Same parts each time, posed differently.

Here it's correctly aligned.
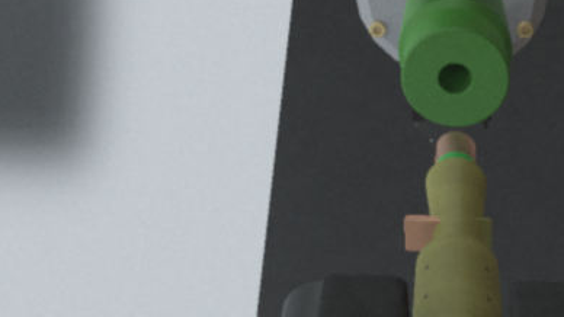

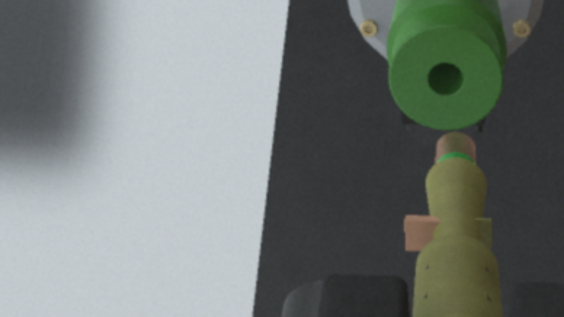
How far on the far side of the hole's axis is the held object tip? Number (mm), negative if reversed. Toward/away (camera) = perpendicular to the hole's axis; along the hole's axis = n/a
3
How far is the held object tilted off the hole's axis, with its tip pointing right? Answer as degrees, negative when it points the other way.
0
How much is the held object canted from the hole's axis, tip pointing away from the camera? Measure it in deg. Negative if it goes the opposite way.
0
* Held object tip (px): x=455, y=147
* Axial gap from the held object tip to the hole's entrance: 17 mm

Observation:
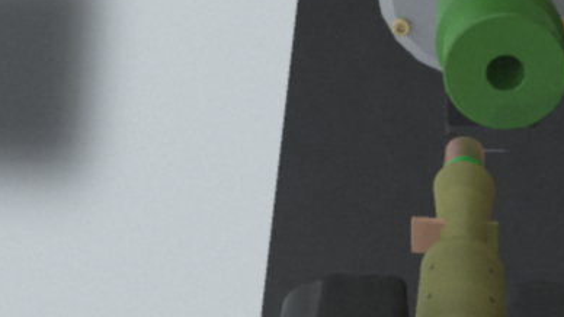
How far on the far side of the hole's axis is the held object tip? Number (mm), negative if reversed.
9
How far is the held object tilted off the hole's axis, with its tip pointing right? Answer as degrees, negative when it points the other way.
2
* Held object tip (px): x=464, y=152
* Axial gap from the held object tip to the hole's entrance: 8 mm

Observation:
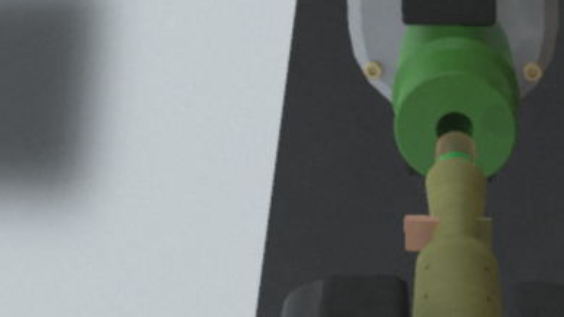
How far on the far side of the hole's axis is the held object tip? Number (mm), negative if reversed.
-1
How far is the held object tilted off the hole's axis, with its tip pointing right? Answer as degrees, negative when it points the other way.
0
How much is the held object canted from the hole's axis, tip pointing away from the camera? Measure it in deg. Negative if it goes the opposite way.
-3
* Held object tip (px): x=455, y=147
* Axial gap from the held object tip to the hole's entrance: 8 mm
